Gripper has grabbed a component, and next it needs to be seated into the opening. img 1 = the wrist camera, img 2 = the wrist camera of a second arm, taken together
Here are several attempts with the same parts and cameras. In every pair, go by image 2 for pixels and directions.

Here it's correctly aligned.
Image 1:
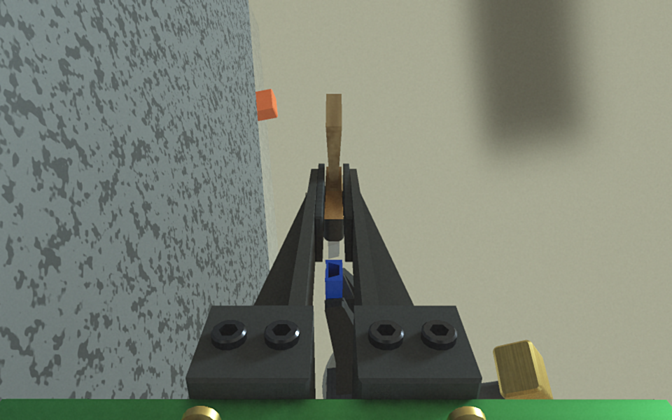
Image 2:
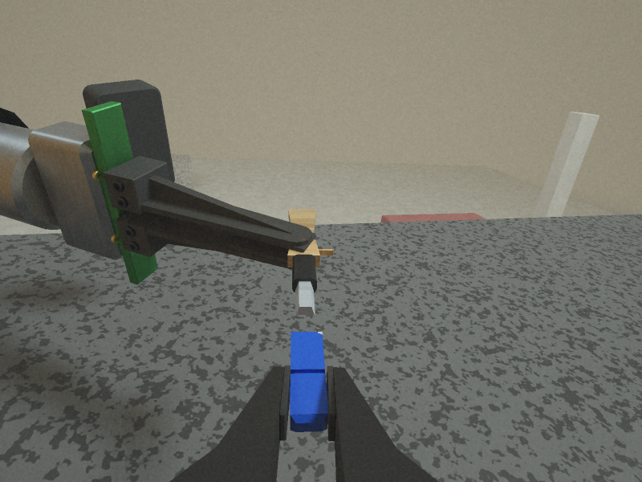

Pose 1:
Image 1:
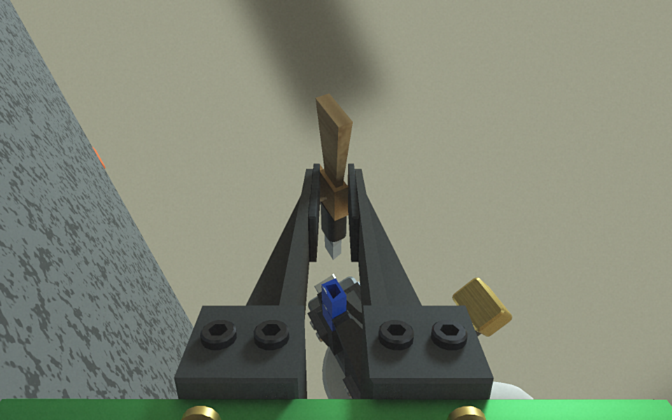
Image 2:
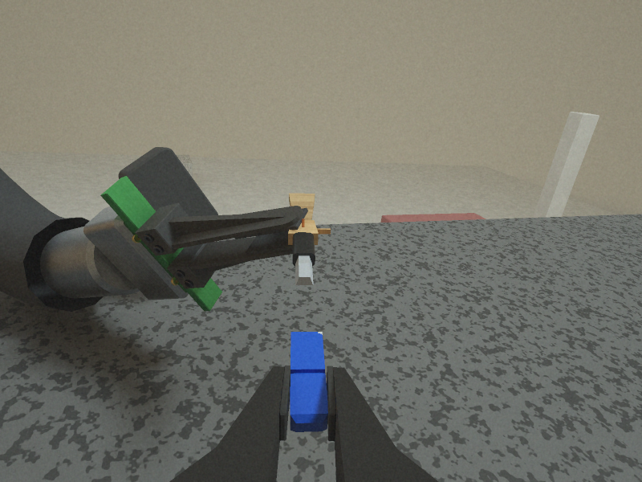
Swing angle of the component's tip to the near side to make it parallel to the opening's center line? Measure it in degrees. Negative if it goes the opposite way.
0
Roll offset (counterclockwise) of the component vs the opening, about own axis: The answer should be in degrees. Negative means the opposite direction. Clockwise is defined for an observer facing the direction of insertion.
0
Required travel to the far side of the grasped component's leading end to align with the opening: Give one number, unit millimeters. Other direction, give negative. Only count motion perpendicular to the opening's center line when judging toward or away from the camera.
0.1
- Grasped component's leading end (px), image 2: (304, 281)
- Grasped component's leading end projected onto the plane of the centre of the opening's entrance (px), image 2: (306, 339)
